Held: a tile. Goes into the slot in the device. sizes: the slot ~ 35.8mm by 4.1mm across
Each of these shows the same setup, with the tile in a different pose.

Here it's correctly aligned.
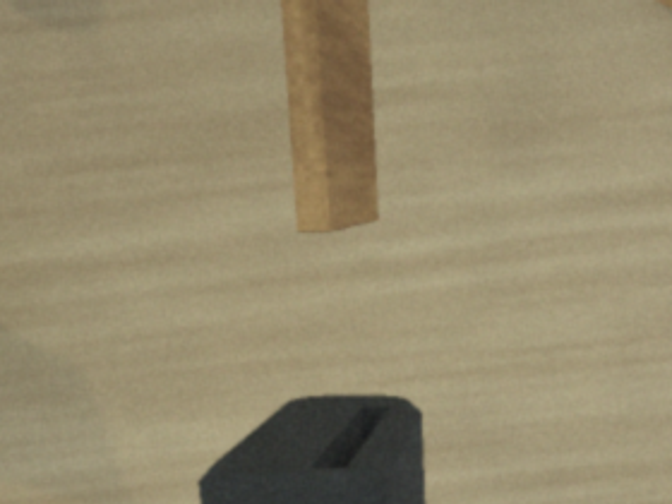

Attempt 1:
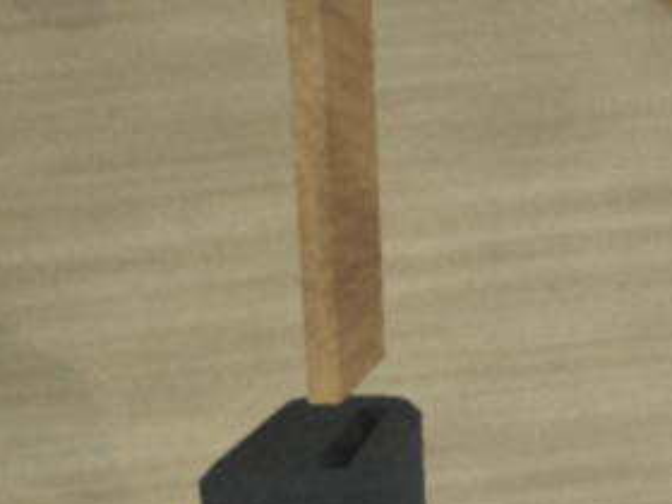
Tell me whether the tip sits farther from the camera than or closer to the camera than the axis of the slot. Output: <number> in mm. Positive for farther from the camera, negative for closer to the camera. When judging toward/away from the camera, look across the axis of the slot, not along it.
0.0

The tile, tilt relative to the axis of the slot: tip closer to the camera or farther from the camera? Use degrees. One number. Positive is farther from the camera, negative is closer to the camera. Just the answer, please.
0

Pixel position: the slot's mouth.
(355, 433)

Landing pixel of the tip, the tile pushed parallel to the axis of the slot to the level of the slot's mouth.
(354, 433)

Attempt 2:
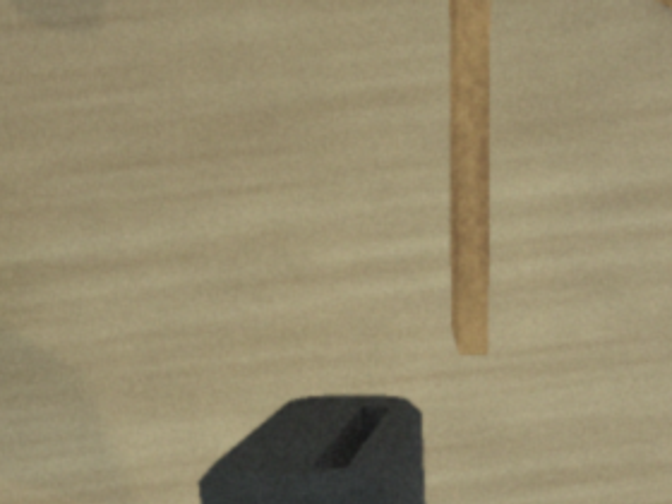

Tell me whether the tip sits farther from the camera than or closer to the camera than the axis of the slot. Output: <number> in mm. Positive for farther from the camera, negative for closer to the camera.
5.5

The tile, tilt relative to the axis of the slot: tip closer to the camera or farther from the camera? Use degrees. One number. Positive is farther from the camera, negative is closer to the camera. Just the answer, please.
-2

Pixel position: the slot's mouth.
(355, 433)

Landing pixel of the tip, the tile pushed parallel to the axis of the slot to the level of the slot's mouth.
(469, 422)

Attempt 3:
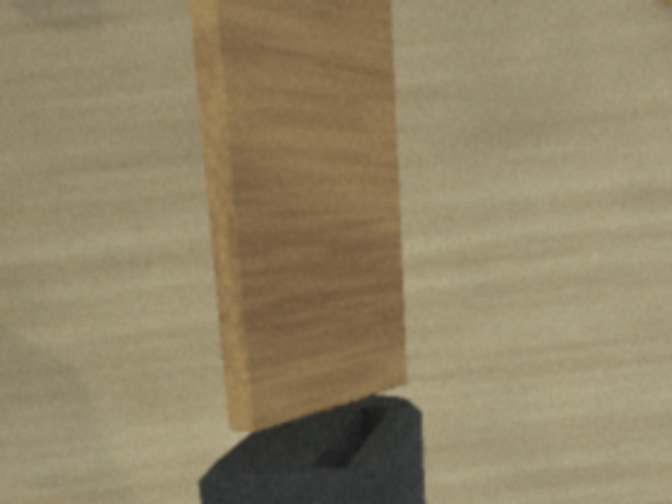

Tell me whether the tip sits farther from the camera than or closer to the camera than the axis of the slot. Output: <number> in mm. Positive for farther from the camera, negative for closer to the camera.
2.3

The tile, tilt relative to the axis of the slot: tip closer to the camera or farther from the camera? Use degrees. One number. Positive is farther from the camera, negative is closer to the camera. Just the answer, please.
0

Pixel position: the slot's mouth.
(355, 433)

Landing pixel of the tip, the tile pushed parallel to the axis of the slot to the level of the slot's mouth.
(329, 431)

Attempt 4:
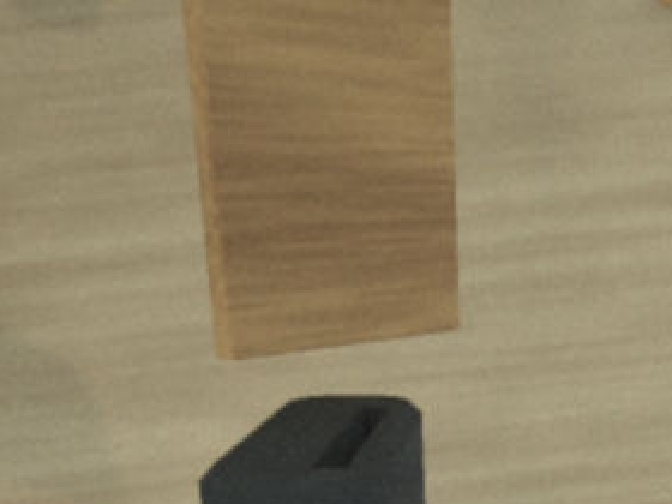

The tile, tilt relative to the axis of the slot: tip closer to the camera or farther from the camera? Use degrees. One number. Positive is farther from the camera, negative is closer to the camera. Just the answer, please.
0

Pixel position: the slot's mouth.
(355, 433)

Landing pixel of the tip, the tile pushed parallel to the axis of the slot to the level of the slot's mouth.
(353, 433)

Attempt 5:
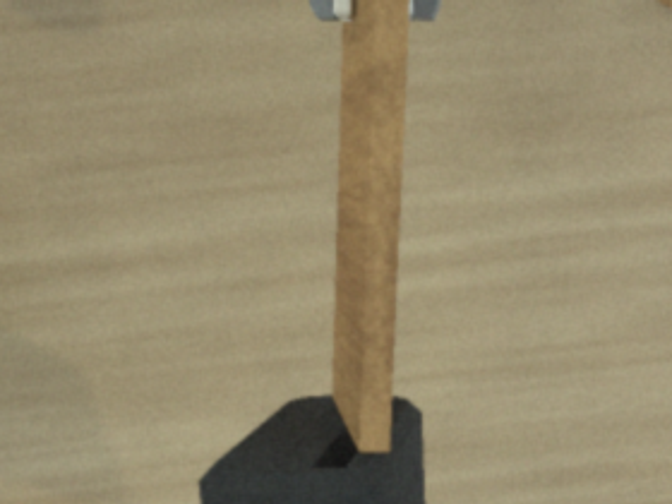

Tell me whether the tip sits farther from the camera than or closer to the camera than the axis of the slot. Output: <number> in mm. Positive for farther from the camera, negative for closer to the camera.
2.9

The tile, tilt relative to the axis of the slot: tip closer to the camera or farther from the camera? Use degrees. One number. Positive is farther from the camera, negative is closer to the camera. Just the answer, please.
0

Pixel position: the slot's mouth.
(355, 433)

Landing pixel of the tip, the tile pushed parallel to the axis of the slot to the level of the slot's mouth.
(358, 429)

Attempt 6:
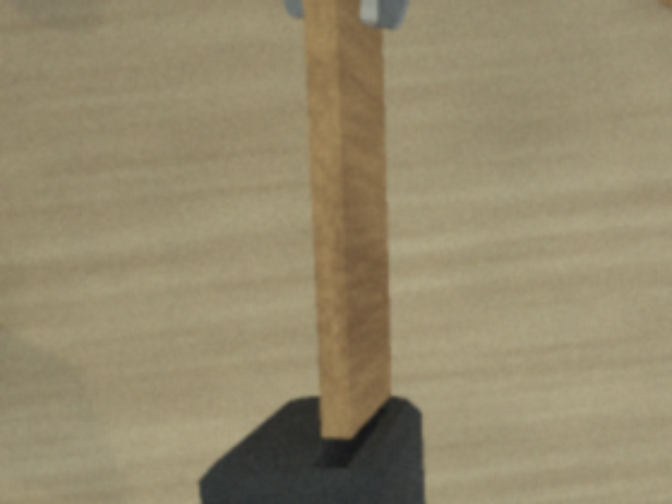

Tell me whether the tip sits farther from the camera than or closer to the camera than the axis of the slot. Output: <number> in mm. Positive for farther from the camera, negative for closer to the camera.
7.3

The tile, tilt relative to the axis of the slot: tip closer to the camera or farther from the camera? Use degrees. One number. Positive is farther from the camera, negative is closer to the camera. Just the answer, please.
-2

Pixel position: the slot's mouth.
(355, 433)

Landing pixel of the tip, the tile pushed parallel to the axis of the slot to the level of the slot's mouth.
(361, 422)

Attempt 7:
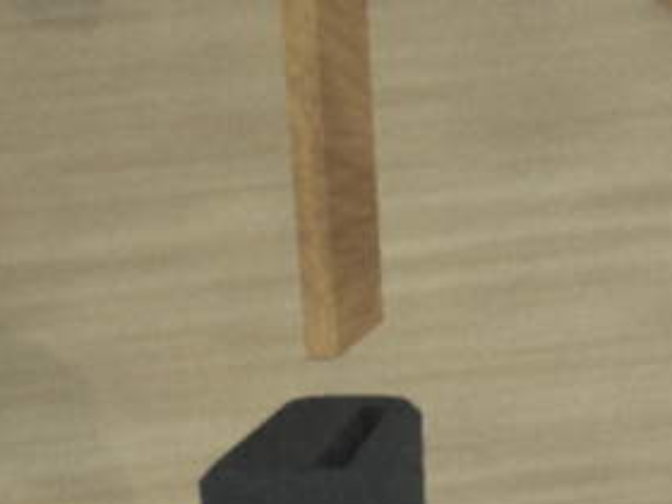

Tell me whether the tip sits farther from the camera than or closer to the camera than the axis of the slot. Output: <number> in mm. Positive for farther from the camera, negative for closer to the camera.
0.3

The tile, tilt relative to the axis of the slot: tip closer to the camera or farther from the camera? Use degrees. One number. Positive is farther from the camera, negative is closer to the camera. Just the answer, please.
0

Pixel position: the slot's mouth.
(355, 433)

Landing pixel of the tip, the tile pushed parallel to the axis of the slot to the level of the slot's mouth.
(354, 433)
